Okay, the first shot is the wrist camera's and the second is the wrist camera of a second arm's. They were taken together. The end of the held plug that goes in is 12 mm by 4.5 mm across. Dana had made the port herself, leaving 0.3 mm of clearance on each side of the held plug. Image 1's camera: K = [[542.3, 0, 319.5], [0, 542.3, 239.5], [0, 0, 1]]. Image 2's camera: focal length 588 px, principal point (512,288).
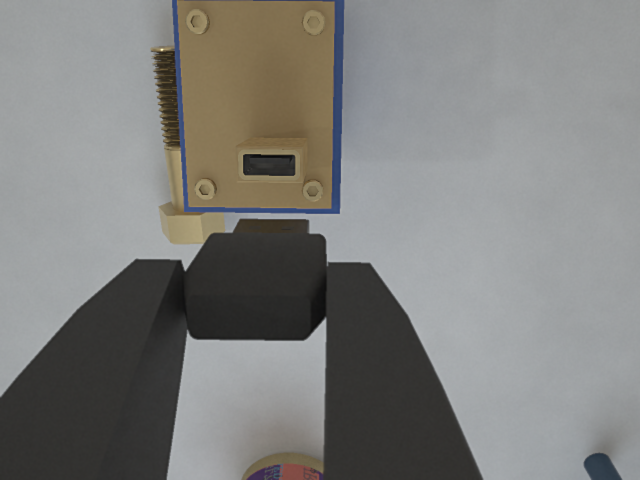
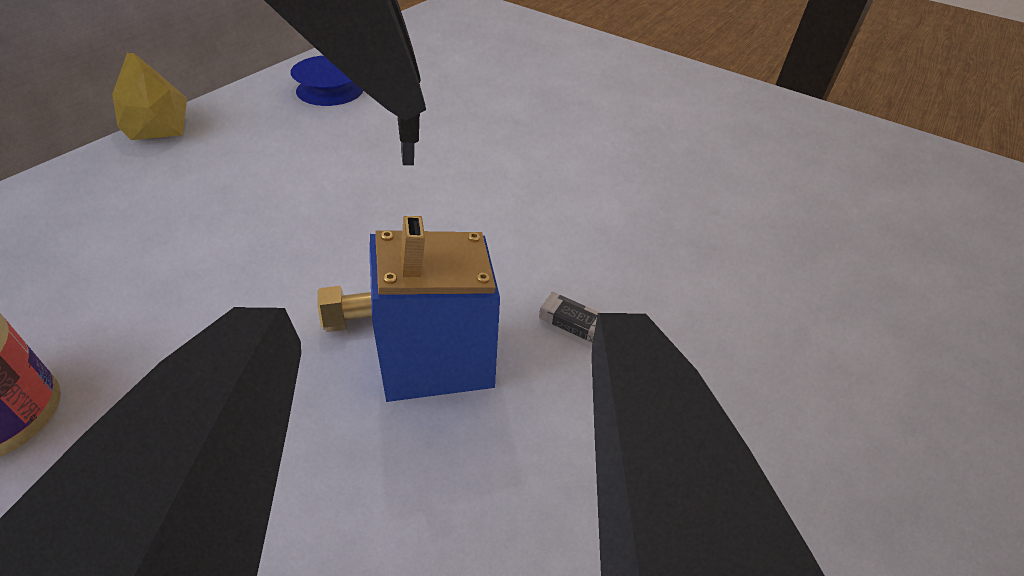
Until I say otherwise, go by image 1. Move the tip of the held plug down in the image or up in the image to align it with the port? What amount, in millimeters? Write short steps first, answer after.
Tip at (274,231), port at (269,165)
Gap along the axis ≈ 40.2 mm
Pushed straight in, it lands at (291,189)
Its miss has a component of 24.4 px down in the image
Scale that way ≈ 4.11 px/mm
Offset = 24.4 / 4.11 = 5.9 mm
=> 5.9 mm up
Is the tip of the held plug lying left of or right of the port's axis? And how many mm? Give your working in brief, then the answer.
Tip at (274,231), port at (269,165)
Gap along the axis ≈ 40.2 mm
Pushed straight in, it lands at (291,189)
Its miss has a component of 21.6 px right
Scale that way ≈ 4.13 px/mm
Offset = 21.6 / 4.13 = 5.2 mm
=> 5.2 mm right
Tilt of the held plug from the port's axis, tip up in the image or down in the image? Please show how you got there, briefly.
Tip at (274,231)
30 mm back along its center line: (252,304)
If it were straight, that would be at (248,294)
The difference has a component of 9.6 px down in the image
At about 7.87 px/mm, that's 9.6 / 7.87 = 1.2 mm
Its tail end leans asin(1.2 / 30) = 2° that way, so its tip points up in the image
=> up
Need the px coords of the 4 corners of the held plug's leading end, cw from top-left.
(239,218), (309,218), (309,243), (240,243)
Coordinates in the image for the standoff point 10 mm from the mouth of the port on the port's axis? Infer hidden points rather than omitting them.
(264,171)
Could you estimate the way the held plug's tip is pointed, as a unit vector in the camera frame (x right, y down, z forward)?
[0.01, -0.31, 0.95]
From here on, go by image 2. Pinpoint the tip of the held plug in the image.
(407,157)
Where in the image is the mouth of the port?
(414,226)
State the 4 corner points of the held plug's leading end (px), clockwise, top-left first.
(400,148), (411,149), (414,165), (402,165)
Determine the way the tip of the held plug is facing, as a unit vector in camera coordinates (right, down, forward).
[-0.15, 0.69, 0.70]
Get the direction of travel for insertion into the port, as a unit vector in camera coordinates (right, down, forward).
[-0.18, 0.71, 0.68]
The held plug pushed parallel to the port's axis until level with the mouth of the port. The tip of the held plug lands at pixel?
(401,233)
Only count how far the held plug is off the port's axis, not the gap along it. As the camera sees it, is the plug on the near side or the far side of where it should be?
the near side
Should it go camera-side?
No.
